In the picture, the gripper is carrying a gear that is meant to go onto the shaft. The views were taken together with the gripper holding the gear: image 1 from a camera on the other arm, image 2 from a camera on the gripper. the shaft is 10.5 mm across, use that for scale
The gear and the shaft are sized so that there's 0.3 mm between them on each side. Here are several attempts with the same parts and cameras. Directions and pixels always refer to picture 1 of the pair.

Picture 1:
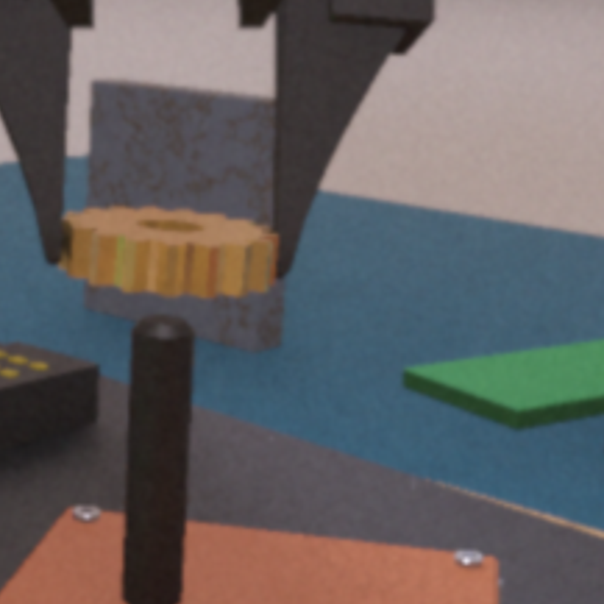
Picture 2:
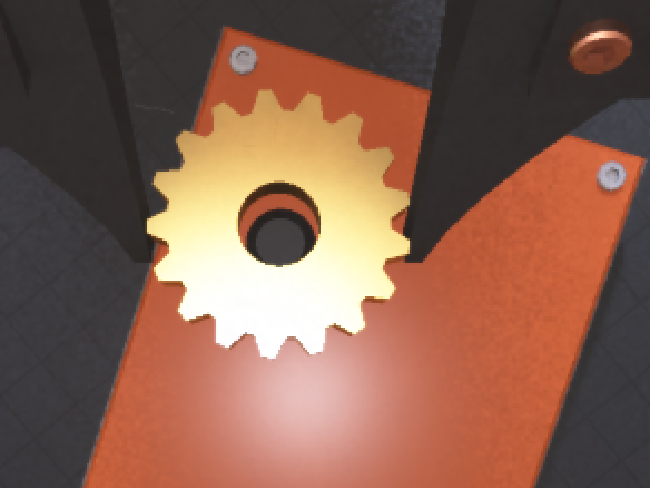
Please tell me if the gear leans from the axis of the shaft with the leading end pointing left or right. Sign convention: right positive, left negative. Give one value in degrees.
-2
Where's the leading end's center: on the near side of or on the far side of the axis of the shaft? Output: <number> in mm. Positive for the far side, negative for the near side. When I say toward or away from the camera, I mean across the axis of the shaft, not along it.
0.1
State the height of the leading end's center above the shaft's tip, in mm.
7.6

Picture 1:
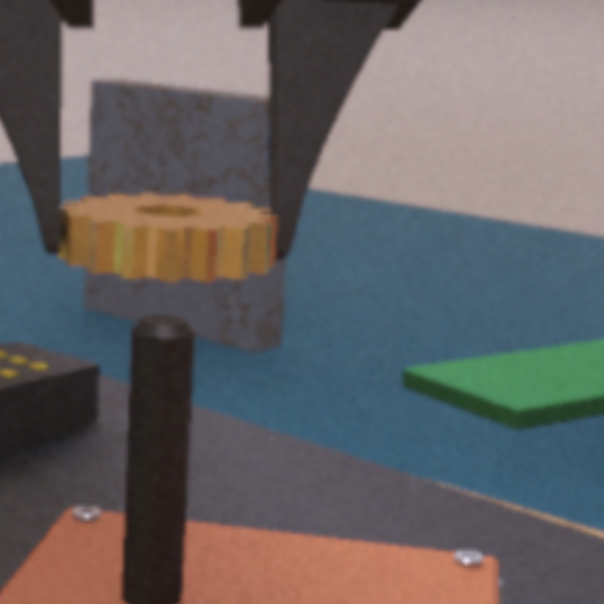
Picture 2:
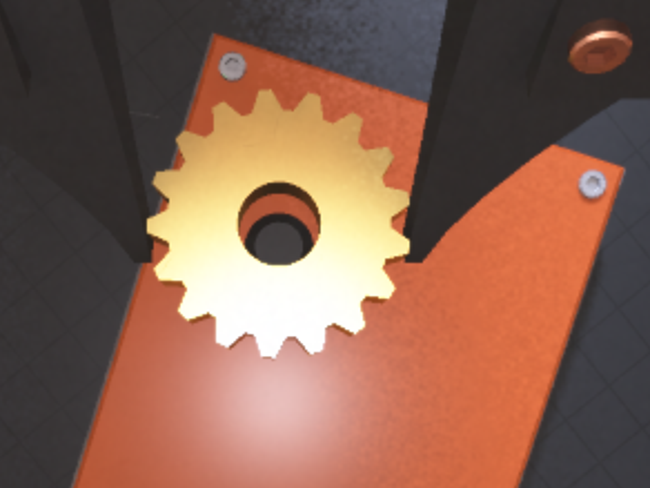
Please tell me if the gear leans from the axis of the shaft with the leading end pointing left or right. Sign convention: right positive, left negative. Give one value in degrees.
0
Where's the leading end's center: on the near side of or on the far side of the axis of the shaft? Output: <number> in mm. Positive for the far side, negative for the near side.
0.2
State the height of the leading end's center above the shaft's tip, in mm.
10.0

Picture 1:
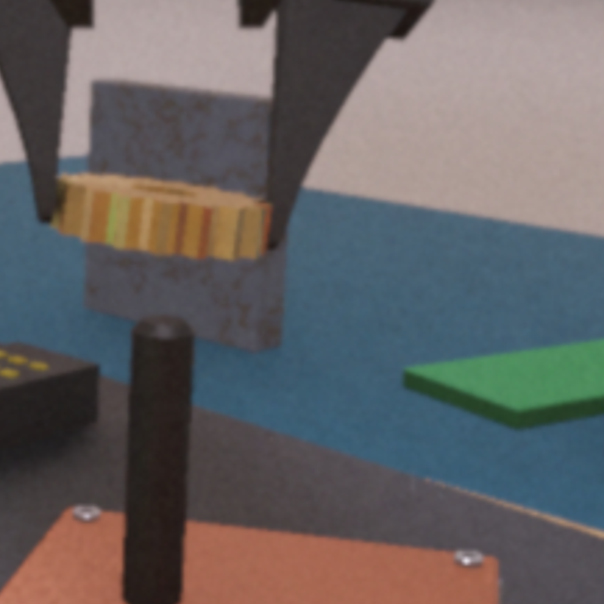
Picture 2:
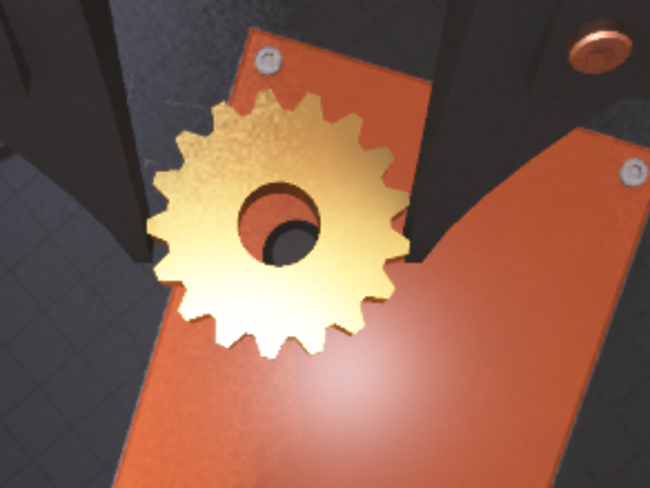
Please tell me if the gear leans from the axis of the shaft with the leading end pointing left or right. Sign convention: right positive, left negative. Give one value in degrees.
-5
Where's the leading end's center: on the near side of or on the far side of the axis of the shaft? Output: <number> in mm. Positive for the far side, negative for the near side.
1.3
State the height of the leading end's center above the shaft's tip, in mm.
13.0
